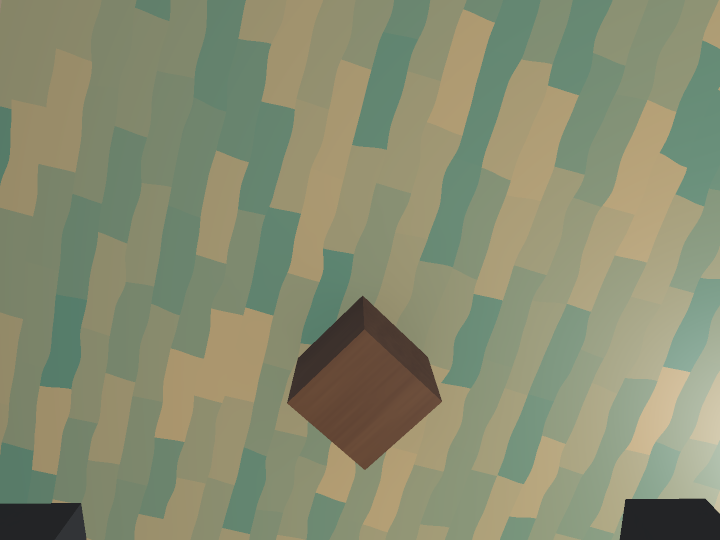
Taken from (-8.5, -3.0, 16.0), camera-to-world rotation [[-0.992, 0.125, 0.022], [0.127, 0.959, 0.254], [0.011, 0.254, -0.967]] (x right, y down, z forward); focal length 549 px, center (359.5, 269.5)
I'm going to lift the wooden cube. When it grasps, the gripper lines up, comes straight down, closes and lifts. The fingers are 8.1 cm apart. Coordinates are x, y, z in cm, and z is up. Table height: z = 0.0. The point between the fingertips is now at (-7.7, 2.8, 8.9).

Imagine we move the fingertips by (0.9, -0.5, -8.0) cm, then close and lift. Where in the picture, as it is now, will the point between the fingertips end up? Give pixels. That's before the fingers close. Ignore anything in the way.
(320, 319)

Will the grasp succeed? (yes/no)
no

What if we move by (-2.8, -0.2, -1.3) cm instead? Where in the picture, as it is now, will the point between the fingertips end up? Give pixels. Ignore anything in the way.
(512, 446)

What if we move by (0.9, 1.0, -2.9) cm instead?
(317, 472)

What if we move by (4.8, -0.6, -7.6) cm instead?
(183, 339)

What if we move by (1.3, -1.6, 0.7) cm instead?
(244, 473)
